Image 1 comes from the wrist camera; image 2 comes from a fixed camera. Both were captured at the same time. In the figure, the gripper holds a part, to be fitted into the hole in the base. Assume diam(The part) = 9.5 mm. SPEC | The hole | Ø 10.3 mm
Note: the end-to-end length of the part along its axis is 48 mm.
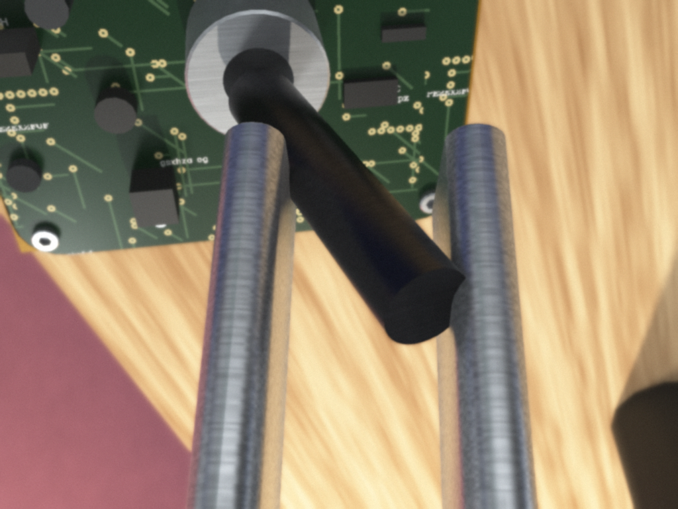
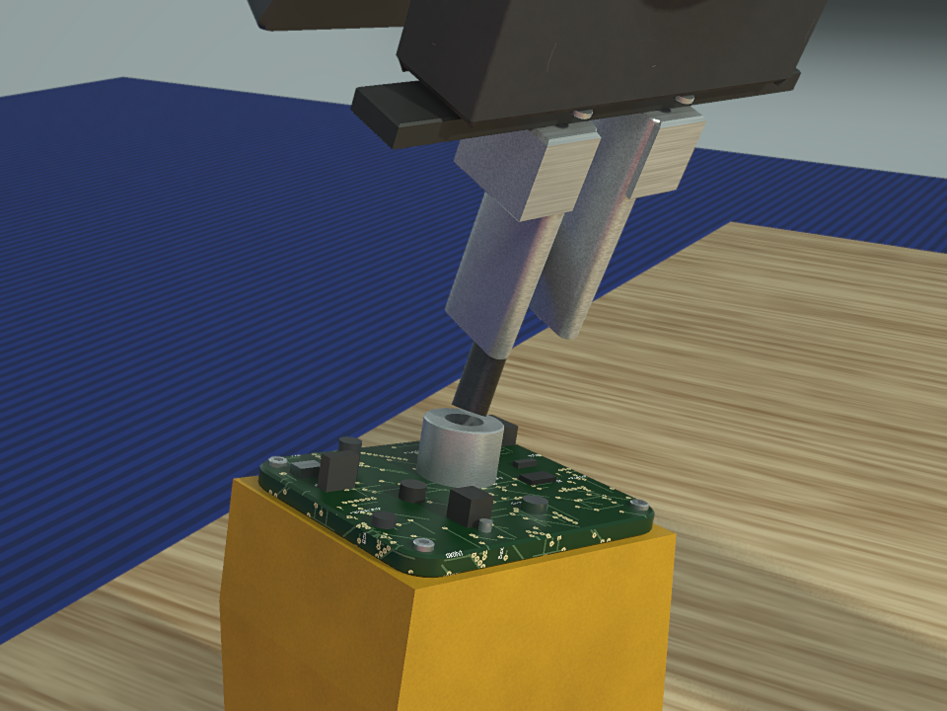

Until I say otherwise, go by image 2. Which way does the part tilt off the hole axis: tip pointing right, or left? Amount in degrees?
11 degrees left
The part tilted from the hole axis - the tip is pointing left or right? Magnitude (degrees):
11 degrees left
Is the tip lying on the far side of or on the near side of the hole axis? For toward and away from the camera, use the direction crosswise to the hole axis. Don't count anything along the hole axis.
near side
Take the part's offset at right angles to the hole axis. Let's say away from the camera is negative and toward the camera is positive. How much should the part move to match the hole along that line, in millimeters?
-0.9 mm
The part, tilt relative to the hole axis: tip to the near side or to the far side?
near side
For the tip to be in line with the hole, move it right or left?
left
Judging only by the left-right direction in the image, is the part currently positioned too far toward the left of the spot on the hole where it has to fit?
No
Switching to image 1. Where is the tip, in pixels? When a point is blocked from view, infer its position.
(260, 98)
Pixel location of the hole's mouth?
(258, 81)
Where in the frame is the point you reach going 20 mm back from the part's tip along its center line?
(315, 166)
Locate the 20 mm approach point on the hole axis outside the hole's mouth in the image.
(268, 157)
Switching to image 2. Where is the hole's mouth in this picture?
(464, 419)
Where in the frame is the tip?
(468, 410)
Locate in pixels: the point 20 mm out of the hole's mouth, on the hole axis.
(475, 344)
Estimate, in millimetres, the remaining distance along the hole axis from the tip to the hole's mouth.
2.9 mm
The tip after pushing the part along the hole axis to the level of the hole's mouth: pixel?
(467, 421)
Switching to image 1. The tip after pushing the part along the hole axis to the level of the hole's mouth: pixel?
(259, 88)
